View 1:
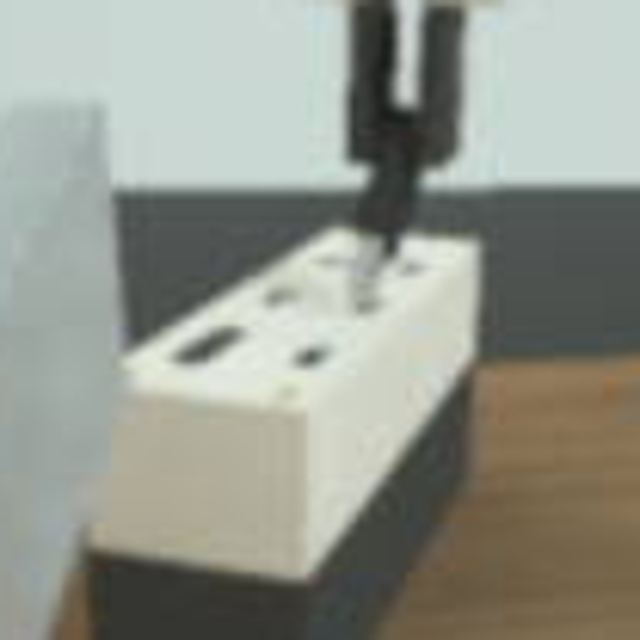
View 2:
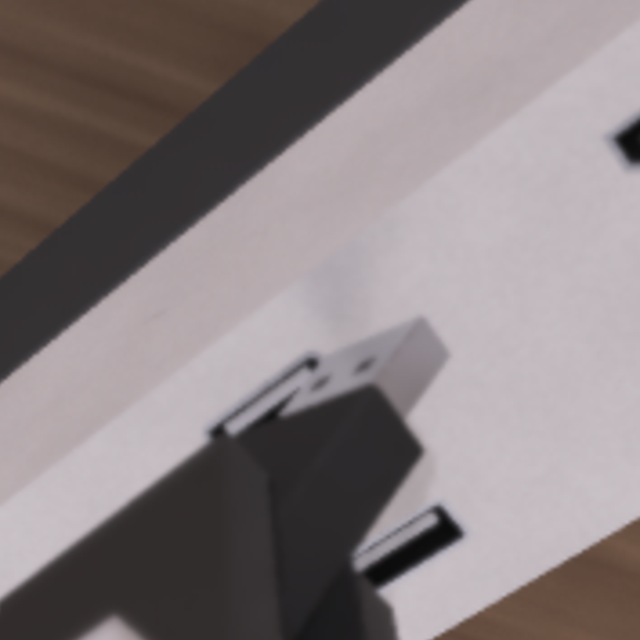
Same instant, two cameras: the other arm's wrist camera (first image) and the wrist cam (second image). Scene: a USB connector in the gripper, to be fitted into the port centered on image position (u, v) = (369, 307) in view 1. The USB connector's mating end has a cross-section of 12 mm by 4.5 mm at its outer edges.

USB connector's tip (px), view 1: [356, 298]
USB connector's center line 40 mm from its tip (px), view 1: [411, 128]
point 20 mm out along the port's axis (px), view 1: [372, 215]
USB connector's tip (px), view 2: [387, 354]
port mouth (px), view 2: [274, 412]
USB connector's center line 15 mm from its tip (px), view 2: [305, 465]
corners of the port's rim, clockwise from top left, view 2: [205, 432], [312, 354], [344, 392], [238, 466]
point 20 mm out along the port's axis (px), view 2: [281, 531]
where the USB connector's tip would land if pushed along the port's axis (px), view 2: [382, 330]
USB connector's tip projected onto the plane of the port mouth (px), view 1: [355, 320]

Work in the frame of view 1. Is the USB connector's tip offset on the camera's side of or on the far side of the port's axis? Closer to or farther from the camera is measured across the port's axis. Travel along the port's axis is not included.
camera's side

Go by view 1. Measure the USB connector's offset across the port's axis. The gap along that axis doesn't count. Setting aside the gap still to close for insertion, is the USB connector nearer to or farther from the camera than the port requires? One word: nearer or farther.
nearer

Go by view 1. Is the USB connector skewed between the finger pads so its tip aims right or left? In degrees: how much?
left, 8.2 deg

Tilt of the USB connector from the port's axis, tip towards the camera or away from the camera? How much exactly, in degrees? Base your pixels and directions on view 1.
towards, 29.9 deg

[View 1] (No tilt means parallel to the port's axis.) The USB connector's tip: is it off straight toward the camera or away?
Toward, by 29.9°.

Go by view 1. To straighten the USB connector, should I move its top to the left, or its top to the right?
Top to the left

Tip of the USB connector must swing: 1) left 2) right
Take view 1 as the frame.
2
